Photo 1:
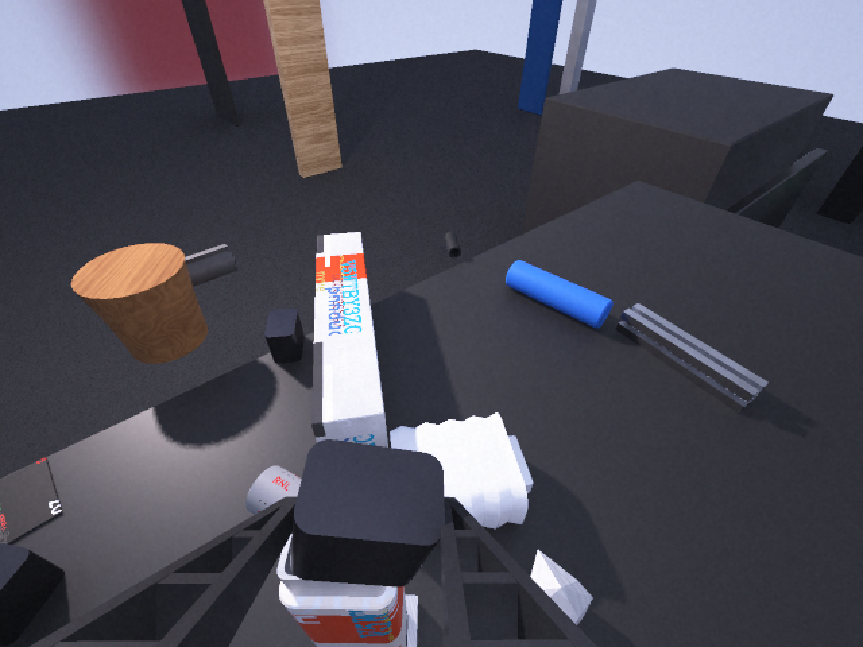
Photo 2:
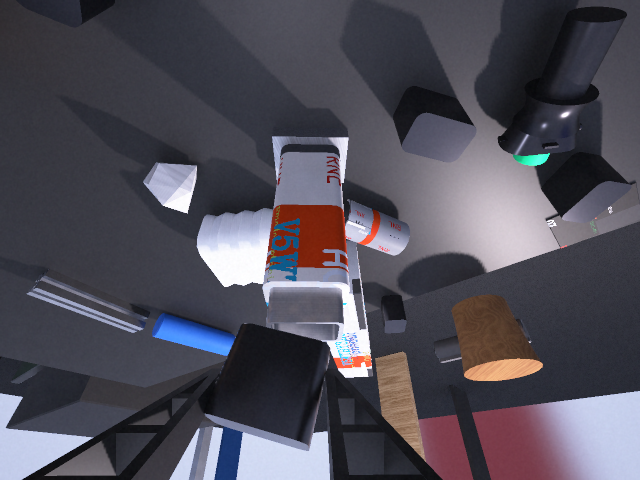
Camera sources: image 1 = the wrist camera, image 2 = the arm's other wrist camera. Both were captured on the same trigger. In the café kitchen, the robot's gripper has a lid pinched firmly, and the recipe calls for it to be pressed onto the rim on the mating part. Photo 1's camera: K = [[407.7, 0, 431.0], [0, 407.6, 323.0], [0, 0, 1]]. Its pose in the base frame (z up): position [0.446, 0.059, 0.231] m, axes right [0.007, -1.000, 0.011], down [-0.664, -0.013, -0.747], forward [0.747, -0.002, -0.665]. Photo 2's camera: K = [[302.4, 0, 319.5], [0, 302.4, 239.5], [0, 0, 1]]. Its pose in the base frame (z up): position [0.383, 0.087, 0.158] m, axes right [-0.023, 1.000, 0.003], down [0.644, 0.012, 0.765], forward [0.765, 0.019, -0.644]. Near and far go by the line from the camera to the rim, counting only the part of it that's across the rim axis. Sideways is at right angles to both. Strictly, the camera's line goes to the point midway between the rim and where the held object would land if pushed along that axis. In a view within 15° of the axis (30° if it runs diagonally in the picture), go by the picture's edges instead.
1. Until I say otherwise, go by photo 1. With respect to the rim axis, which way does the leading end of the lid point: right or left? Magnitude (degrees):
13 degrees left
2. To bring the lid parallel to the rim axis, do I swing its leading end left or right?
Right
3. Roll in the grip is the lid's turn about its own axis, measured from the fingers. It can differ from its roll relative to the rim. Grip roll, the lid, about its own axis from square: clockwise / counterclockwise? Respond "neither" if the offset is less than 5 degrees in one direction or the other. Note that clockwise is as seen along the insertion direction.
neither
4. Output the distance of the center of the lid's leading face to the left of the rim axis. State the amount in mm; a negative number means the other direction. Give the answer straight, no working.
-6.0
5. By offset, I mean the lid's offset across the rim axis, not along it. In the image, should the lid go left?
Yes
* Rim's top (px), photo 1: [334, 544]
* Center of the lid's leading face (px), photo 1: [357, 538]
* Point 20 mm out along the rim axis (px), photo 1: [321, 511]
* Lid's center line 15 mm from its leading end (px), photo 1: [366, 513]
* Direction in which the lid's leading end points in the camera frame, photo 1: [-0.25, 0.72, 0.64]
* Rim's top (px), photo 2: [305, 332]
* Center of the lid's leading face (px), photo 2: [286, 343]
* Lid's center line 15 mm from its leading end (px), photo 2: [271, 387]
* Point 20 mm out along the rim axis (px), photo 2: [303, 392]
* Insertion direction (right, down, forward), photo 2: [0.00, -0.77, 0.64]
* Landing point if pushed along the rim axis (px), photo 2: [287, 332]
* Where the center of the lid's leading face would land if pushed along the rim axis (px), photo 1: [359, 543]
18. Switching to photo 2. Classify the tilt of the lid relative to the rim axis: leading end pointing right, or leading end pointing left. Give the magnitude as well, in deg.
14 degrees right
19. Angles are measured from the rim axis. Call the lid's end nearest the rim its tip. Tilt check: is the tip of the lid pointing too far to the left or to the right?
right
